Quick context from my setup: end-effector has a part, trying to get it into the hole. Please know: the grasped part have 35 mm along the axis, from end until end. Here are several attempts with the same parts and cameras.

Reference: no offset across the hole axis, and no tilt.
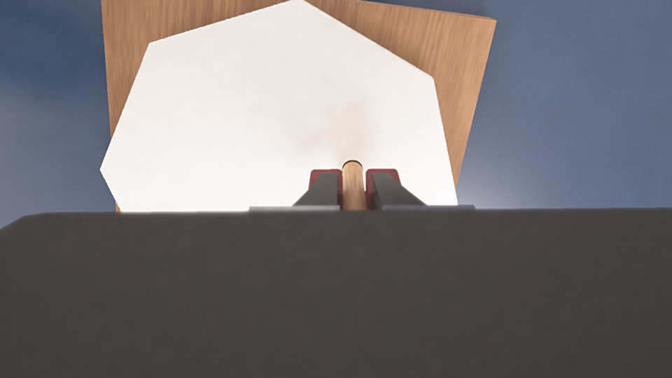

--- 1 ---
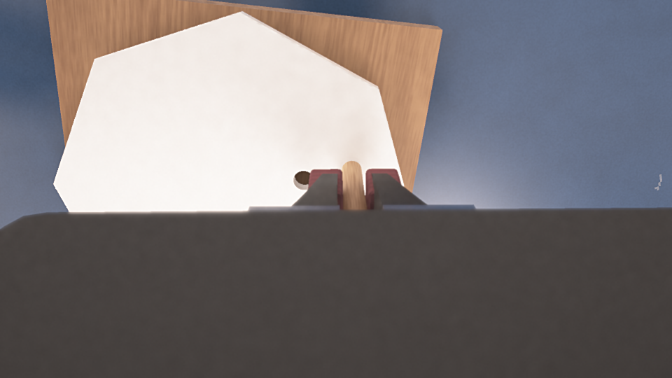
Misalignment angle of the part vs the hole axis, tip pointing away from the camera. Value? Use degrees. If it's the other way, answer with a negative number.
-1.2

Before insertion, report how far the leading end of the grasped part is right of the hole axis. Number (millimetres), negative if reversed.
16

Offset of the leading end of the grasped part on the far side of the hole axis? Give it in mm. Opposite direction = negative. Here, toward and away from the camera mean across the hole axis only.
-5
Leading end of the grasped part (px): [351, 170]
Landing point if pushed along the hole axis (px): [351, 169]

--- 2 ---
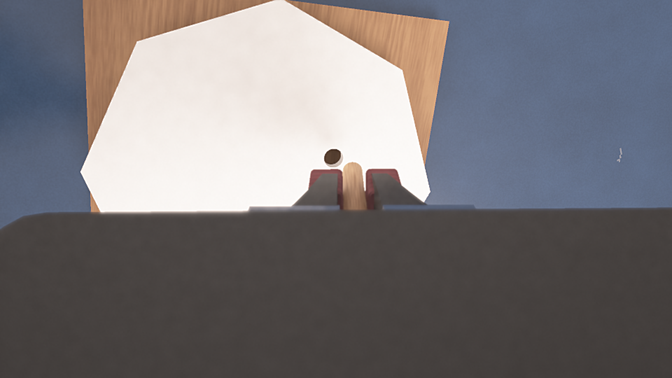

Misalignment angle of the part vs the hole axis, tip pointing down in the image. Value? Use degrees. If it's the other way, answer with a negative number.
-5.9

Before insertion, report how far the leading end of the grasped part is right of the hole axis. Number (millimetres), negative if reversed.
4

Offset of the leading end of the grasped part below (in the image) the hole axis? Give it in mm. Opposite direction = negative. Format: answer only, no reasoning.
1
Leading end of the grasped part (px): [352, 171]
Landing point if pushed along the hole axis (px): [344, 160]

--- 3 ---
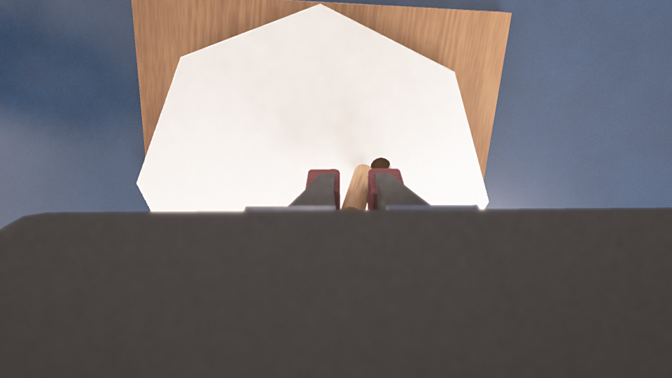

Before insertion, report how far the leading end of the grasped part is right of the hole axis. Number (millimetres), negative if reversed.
-6
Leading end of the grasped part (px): [363, 173]
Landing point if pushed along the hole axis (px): [362, 169]

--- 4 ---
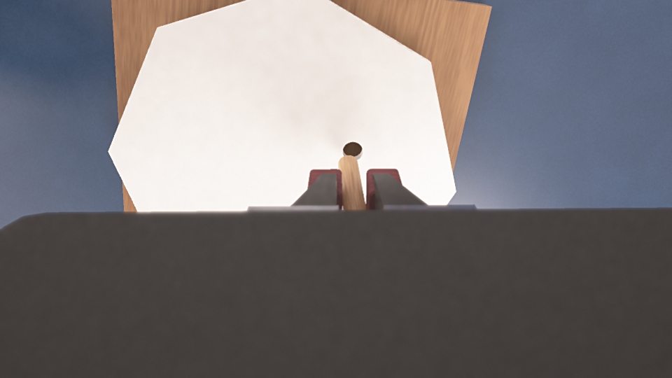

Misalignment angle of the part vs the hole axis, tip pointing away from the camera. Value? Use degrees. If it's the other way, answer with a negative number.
-8.9

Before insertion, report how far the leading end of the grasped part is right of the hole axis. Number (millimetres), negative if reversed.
-2

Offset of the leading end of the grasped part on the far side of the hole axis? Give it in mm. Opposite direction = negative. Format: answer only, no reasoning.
1
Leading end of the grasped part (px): [348, 164]
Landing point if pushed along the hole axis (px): [347, 155]

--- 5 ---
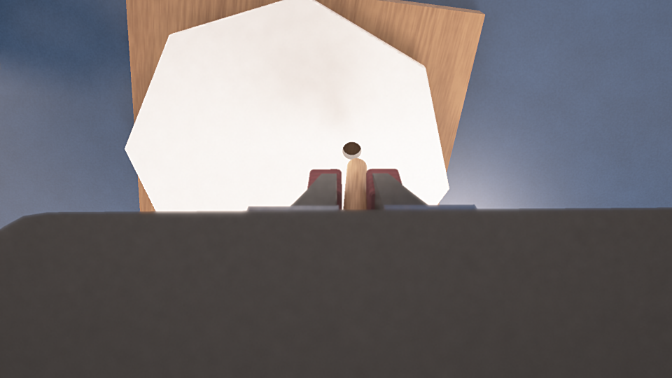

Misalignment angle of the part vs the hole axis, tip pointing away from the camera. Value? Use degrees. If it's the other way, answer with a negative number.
-2.5

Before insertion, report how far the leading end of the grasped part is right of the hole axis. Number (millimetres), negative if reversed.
2

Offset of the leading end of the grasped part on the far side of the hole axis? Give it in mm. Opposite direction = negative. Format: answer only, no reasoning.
-2
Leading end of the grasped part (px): [356, 167]
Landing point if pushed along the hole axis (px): [356, 146]
